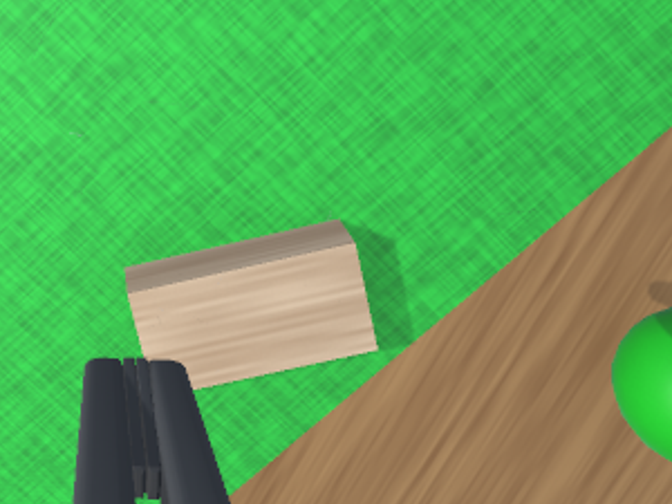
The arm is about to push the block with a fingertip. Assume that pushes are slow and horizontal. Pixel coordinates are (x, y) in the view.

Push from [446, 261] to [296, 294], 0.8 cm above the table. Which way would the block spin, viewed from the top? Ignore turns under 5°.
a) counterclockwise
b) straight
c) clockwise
b

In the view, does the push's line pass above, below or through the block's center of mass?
Through it

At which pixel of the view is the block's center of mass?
[247, 307]
